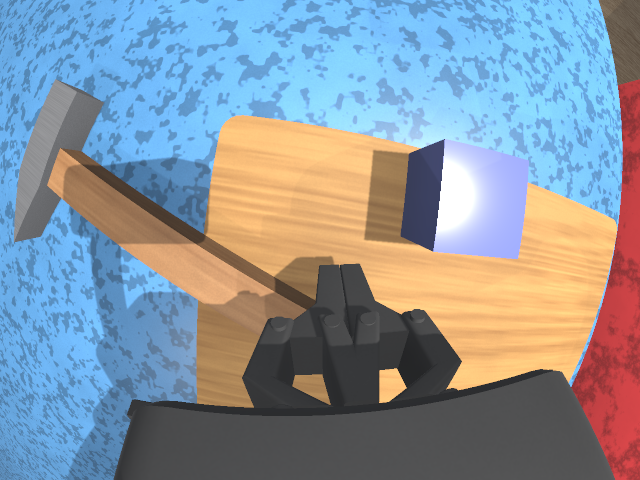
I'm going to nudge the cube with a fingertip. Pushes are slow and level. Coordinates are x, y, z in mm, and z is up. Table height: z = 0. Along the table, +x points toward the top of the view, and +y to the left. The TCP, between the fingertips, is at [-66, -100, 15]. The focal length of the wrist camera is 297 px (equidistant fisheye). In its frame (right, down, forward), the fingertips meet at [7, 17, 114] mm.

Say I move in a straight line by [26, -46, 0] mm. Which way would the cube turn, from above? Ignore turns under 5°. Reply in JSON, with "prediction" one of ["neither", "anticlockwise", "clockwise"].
{"prediction": "anticlockwise"}

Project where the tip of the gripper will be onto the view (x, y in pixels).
[451, 218]

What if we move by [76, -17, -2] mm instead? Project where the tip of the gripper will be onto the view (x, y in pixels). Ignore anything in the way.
[381, 93]
